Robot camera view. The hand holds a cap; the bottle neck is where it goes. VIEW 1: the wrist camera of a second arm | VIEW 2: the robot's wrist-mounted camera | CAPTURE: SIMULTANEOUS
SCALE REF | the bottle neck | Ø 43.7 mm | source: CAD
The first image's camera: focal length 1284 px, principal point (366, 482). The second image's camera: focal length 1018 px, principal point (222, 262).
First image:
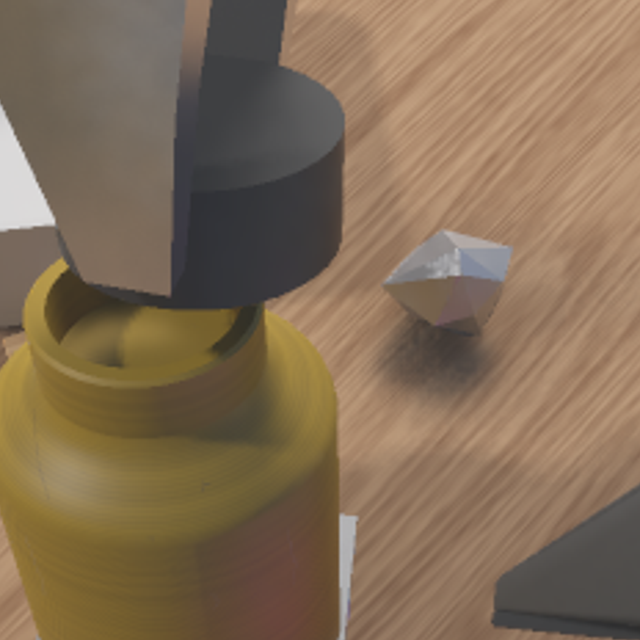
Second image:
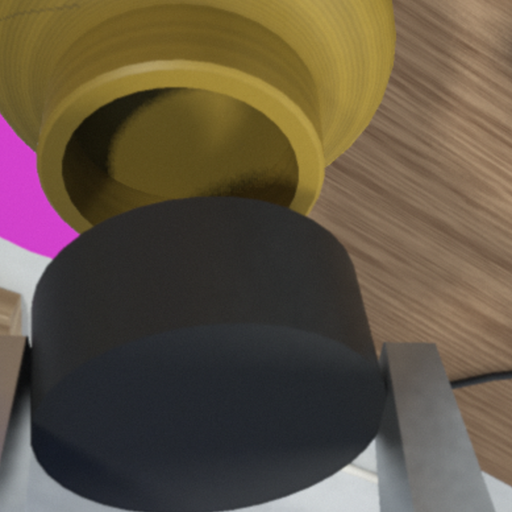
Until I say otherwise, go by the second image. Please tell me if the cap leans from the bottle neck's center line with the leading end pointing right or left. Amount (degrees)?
7° left
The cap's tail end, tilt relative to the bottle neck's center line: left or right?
right
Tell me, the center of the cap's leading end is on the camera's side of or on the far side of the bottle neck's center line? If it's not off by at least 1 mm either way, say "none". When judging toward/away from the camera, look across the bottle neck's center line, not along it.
far side
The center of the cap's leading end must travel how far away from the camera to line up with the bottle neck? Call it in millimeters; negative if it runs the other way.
-12
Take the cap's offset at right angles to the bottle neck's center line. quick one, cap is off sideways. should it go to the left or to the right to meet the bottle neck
to the left
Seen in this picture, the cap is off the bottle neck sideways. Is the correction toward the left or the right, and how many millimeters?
Toward the left, 3 mm
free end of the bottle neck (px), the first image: (143, 301)
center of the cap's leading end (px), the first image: (201, 232)
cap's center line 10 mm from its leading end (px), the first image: (198, 180)
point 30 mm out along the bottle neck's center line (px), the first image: (121, 161)
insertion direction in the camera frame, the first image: [-0.01, 0.66, 0.75]
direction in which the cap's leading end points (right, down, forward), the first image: [-0.03, 0.74, 0.67]
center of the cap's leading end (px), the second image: (196, 308)
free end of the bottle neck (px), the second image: (180, 178)
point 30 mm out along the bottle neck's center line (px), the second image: (173, 340)
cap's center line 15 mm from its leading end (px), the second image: (206, 392)
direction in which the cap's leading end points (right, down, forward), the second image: [-0.11, -0.76, 0.64]
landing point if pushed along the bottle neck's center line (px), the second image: (198, 230)
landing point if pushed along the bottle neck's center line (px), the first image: (209, 301)
